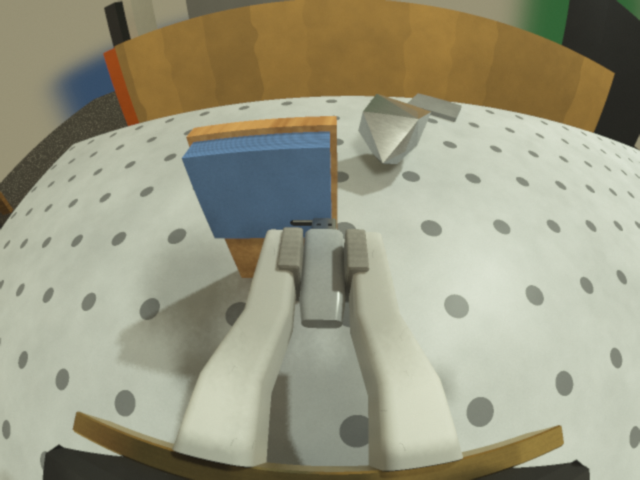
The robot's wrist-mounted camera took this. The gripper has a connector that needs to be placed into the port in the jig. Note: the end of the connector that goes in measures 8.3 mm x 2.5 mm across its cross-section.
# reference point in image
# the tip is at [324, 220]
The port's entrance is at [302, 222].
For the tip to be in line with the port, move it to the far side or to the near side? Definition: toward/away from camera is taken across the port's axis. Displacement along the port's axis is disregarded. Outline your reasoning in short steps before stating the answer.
Tip at [324, 220], port at [302, 222]
Gap along the axis ≈ 1.4 mm
Pushed straight in, it lands at [324, 217]
Its miss has a component of 6.8 px to the near side
Scale that way ≈ 2.06 px/mm
Offset = 6.8 / 2.06 = 3.3 mm
Answer: far side
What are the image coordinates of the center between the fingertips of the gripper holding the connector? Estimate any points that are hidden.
[323, 247]
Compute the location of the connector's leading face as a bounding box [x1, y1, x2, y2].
[312, 217, 336, 223]
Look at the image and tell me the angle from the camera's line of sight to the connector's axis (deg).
44°
